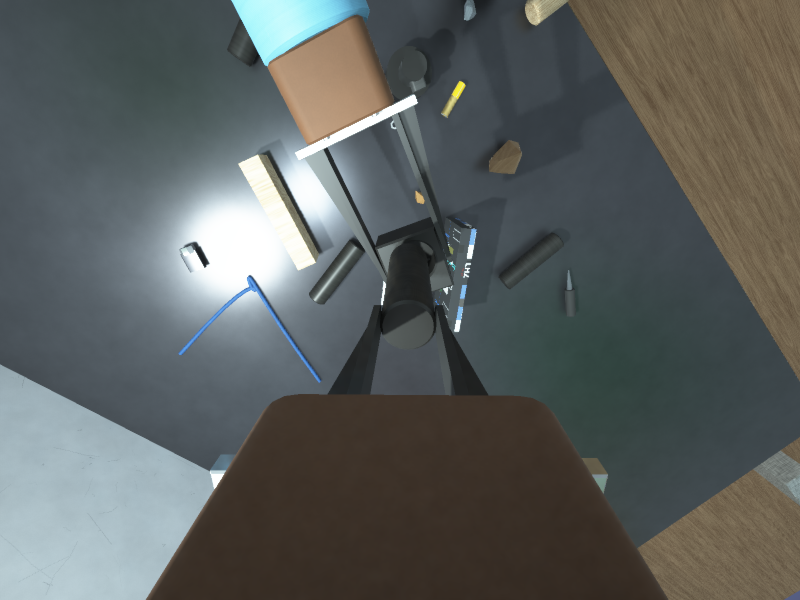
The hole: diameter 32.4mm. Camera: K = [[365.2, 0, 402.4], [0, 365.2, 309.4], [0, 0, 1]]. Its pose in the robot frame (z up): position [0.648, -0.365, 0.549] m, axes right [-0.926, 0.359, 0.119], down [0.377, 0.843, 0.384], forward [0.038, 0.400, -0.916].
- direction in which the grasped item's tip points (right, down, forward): [0.02, -0.43, 0.90]
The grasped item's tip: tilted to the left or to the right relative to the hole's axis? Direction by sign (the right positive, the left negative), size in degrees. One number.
0
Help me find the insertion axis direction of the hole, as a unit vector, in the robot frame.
[-0.14, 0.00, -0.99]
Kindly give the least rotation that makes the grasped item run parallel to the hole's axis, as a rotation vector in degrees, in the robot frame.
[0, 0, 0]
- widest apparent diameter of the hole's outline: 41 px
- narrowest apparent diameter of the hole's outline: 39 px
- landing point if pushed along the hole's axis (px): [408, 257]
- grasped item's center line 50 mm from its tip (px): [408, 285]
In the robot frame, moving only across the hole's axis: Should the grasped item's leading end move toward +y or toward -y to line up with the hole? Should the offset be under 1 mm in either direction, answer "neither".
+y
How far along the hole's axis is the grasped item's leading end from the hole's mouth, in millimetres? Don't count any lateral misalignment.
Unclear at this size: about 0 to 14 mm. A closer look would settle it.
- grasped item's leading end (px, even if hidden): [408, 261]
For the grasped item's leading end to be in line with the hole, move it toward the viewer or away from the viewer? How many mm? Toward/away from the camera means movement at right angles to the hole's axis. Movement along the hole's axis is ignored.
away, 3.9 mm
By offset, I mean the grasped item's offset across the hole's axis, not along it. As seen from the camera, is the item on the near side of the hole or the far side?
near
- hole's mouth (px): [415, 261]
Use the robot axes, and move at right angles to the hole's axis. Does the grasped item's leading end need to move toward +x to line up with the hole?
no
